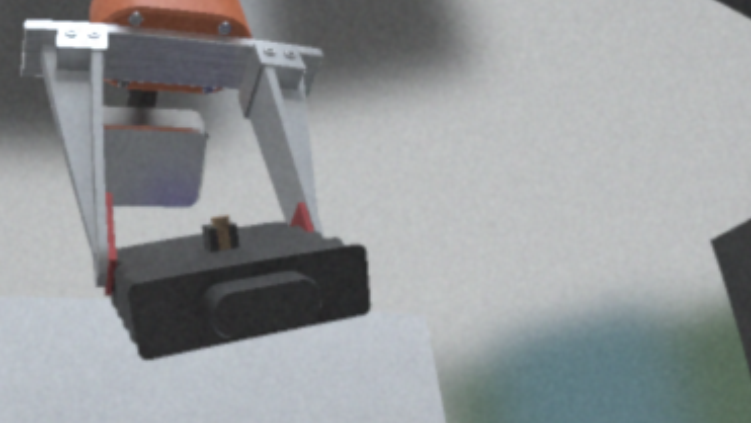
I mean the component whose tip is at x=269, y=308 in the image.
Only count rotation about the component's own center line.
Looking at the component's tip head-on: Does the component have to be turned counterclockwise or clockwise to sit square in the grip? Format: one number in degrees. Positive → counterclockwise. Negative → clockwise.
-11
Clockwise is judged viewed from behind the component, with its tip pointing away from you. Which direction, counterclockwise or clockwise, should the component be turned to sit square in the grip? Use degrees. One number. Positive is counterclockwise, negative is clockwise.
11
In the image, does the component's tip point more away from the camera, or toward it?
Toward
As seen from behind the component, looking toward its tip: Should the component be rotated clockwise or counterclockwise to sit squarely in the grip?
Counterclockwise
